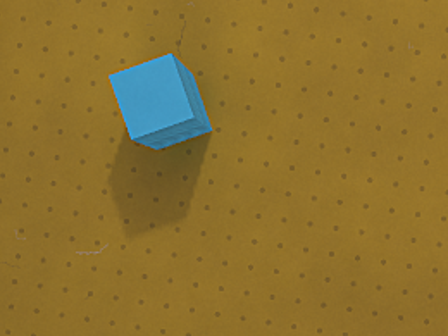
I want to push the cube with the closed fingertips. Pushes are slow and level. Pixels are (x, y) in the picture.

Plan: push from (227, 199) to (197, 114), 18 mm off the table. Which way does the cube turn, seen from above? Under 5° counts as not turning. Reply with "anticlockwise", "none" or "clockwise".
anticlockwise
